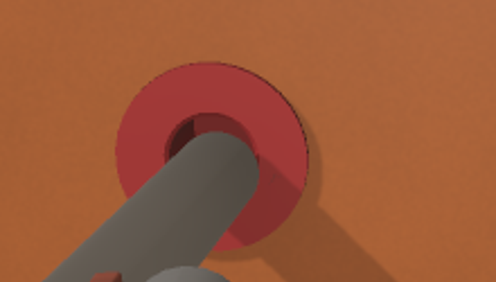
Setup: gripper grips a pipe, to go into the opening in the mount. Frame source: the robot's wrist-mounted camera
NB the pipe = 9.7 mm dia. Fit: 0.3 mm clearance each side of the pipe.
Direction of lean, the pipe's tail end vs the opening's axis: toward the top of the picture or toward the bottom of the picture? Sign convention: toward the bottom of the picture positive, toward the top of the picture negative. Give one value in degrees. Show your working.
Tip at (218, 172)
30 mm back along its center line: (156, 241)
If it were straight, that would be at (177, 238)
The difference has a component of 2.5 px toward the bottom of the picture
At about 9.68 px/mm, that's 2.5 / 9.68 = 0.3 mm
Its tail end leans asin(0.3 / 30) = 1° that way, so its tip points toward the top of the picture
So: 1

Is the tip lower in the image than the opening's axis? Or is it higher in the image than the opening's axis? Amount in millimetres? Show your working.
Tip at (218, 172), opening at (211, 159)
Gap along the axis ≈ 1.6 mm
Pushed straight in, it lands at (220, 169)
Its miss has a component of 10.3 px toward the bottom of the picture
Scale that way ≈ 8.27 px/mm
Offset = 10.3 / 8.27 = 1.2 mm
So: 1.2 mm lower

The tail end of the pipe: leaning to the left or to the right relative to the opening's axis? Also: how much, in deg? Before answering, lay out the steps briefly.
Tip at (218, 172)
30 mm back along its center line: (156, 241)
If it were straight, that would be at (177, 238)
The difference has a component of 21.5 px to the left
At about 10.07 px/mm, that's 21.5 / 10.07 = 2.1 mm
Its tail end leans asin(2.1 / 30) = 4° that way, so its tip points to the right
So: 4° left

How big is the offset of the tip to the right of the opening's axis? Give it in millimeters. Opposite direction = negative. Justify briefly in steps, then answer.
Tip at (218, 172), opening at (211, 159)
Gap along the axis ≈ 1.6 mm
Pushed straight in, it lands at (220, 169)
Its miss has a component of 7.8 px to the right
Scale that way ≈ 8.47 px/mm
Offset = 7.8 / 8.47 = 0.9 mm
So: 0.9
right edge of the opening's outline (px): (254, 158)
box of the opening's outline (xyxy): [168, 116, 254, 200]
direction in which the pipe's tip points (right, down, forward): [0.03, -0.31, 0.95]
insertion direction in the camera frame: [-0.04, -0.30, 0.95]
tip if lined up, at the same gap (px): (209, 162)
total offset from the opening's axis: 1.5 mm
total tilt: 4°
